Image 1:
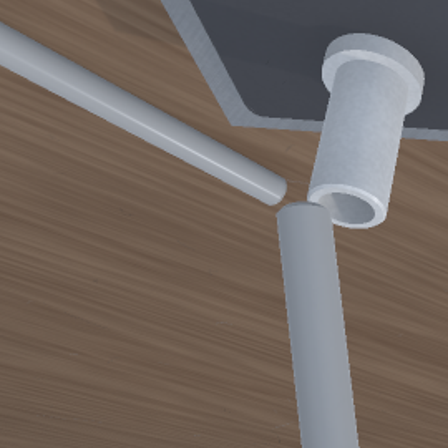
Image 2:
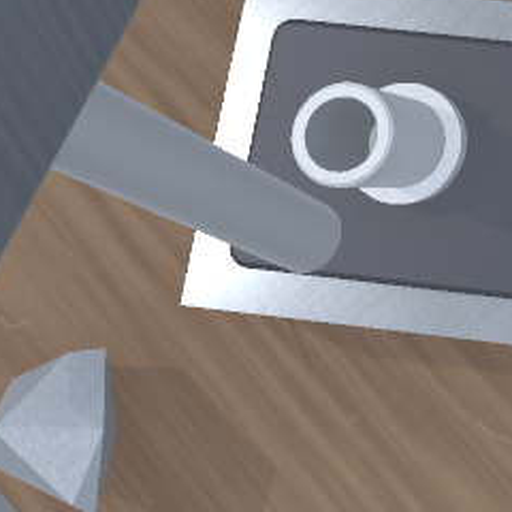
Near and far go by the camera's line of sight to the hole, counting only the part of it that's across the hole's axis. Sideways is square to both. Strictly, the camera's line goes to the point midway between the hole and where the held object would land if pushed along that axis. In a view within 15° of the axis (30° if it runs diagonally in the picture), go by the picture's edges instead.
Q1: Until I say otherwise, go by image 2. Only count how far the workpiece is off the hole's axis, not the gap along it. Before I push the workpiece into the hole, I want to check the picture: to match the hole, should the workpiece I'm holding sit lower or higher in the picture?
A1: higher
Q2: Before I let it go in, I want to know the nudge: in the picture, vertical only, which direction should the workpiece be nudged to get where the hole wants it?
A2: Up
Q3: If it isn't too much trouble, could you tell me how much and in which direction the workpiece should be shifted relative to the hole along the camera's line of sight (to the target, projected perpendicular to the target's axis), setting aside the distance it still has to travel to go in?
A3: 0.8 mm away from the camera
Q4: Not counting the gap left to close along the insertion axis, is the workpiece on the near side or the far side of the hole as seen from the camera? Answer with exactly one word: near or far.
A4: near
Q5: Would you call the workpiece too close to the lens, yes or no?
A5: Yes
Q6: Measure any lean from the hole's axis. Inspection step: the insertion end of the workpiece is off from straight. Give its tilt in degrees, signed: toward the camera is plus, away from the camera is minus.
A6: 11°
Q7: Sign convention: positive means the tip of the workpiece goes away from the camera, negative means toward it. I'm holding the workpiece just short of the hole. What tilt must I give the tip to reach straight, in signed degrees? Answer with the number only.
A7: 11
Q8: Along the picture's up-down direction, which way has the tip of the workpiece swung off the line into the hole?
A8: Downward
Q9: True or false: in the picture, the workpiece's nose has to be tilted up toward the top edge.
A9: True
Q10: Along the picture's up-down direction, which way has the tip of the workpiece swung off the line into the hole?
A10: Downward
